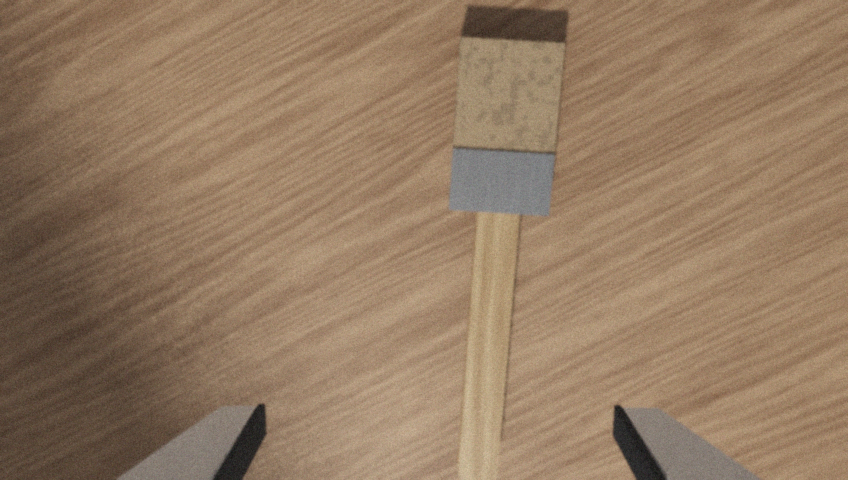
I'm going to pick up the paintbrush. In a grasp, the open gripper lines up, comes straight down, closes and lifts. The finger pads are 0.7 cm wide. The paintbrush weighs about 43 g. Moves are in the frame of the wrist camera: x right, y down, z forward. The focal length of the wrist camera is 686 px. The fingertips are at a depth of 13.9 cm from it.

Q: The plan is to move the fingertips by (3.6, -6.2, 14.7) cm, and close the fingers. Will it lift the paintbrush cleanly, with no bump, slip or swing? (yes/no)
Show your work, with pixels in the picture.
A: Open fingertips: (432, 179) and (601, 178)
Their height above the table: 1.6 cm
Way in: clear.
Between the pads: nothing. They close 0.3 cm short of it.
Answer: no

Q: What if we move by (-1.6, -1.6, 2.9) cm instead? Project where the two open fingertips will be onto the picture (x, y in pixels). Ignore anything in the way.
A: (227, 321) and (513, 322)

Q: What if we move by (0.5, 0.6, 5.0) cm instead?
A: (325, 394) and (579, 395)

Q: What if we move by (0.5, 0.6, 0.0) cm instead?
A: (292, 447) and (639, 449)

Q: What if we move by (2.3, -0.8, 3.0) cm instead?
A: (387, 356) and (672, 356)
